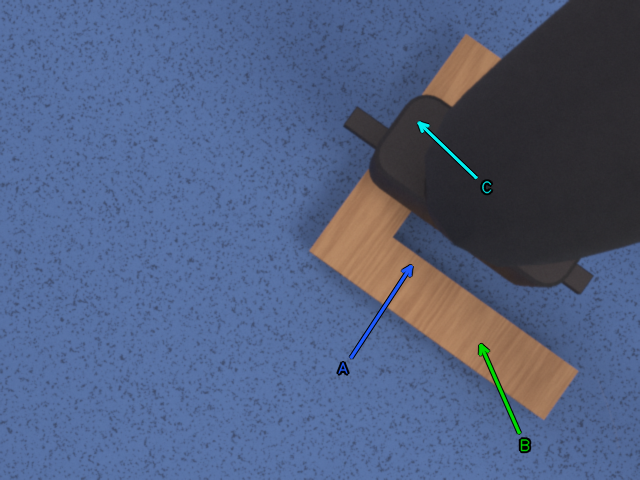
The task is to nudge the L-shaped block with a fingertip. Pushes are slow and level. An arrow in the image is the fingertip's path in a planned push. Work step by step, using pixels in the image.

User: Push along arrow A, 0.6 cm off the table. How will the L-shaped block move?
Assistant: Center of mass: (434, 237)
Path: (351, 357) to (410, 266)
Looking along the push, its line passes 0.1 cm left of the center of mass.
That leaves almost no lever to turn it.
Answer: It slides along with almost no turn.
